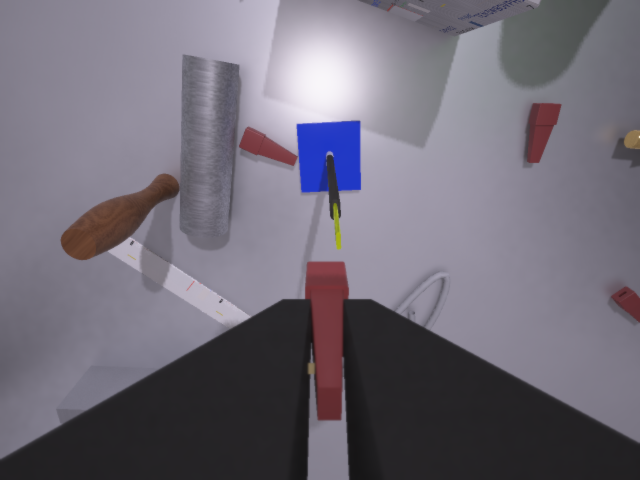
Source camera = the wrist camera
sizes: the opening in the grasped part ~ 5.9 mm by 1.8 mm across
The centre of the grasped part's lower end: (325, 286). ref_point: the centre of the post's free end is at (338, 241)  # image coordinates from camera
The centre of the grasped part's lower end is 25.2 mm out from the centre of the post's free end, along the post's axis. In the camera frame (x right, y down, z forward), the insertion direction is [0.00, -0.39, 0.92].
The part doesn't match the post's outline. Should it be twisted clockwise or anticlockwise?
anticlockwise

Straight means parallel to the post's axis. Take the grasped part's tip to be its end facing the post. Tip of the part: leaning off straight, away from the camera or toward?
Away

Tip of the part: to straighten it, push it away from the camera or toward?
Toward

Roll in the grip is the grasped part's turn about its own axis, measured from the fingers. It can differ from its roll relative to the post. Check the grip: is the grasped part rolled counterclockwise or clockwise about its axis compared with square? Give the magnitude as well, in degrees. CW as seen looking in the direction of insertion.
0°

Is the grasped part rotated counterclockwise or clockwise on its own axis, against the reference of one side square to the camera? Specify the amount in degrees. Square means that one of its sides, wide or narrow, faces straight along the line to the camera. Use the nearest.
2° clockwise

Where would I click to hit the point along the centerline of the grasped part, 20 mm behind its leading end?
(327, 340)

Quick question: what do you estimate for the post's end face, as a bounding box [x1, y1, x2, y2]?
[335, 232, 341, 249]

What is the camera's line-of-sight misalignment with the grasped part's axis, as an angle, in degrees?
28

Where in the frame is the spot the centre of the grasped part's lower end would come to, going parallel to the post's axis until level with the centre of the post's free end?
(324, 241)

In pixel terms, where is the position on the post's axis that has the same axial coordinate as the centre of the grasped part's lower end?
(343, 286)
